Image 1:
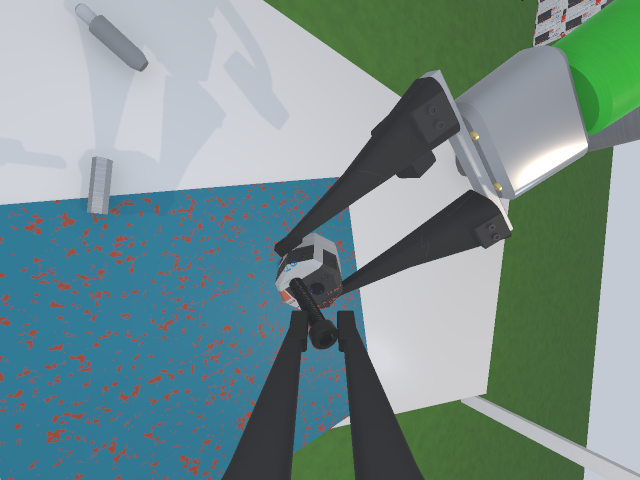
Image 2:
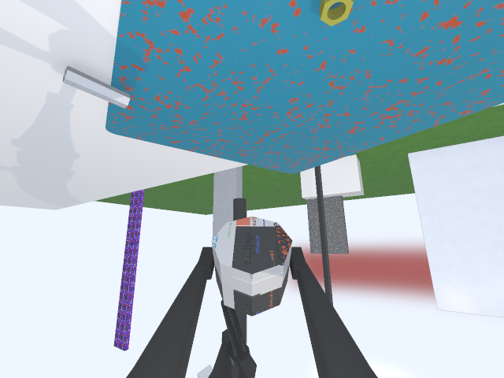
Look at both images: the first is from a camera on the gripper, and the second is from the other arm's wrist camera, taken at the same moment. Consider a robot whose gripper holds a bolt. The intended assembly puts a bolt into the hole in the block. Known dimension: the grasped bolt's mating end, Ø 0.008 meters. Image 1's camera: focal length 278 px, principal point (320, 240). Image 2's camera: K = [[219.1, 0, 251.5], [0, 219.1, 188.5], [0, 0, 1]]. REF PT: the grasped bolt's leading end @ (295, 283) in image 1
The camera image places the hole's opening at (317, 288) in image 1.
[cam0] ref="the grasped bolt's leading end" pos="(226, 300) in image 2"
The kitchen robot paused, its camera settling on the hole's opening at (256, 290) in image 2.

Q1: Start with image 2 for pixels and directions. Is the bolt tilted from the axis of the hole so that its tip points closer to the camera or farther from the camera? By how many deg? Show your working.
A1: Tip at (226, 300)
30 mm back along its center line: (237, 342)
If it were straight, that would be at (229, 328)
The difference has a component of 16.8 px closer to the camera
At about 1.64 px/mm, that's 16.8 / 1.64 = 10.2 mm
Its tail end leans asin(10.2 / 30) = 20° that way, so its tip points farther from the camera
Final answer: Farther, 20°
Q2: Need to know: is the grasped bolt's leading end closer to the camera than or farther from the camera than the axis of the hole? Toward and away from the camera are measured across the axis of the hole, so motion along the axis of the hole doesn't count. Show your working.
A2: Image 2: tip at (226, 300), hole at (256, 290)
Image 1: tip at (295, 283), hole at (317, 288)
Let g be the gap along the axis, d the offset away from image 2's camera, and s the offset to the right in image 2
s ≈ -17.6 mm
In image 2 it looks 6.4 mm out along the axis: 0.58 g - 0.81 d - 0.09 s = 6.4
In image 1 it looks -2.8 mm out along the axis: 0.65 g + 0.43 d + 0.63 s = -2.8
Solving: g = 11.3 mm, d = 2.2 mm
Final answer: Farther
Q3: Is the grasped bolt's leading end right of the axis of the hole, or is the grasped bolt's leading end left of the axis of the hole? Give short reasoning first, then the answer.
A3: Tip at (226, 300), hole at (256, 290)
Gap along the axis ≈ 11.4 mm
Pushed straight in, it lands at (225, 288)
Its miss has a component of 30.4 px left
Scale that way ≈ 1.73 px/mm
Offset = 30.4 / 1.73 = 17.6 mm
Final answer: Left
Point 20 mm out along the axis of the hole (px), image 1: (316, 312)
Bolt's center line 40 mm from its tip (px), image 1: (324, 335)
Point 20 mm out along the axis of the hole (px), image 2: (255, 310)
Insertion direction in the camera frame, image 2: [0.00, -0.87, -0.49]
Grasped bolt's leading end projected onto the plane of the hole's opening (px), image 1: (297, 270)
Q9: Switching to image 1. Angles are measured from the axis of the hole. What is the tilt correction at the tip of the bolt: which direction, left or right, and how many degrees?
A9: Right, 22°
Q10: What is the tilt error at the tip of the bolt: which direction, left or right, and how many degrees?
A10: Left, 22°
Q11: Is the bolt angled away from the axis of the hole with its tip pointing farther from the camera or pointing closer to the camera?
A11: Farther
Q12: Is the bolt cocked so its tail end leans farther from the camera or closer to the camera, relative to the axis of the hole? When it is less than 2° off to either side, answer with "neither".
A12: Closer
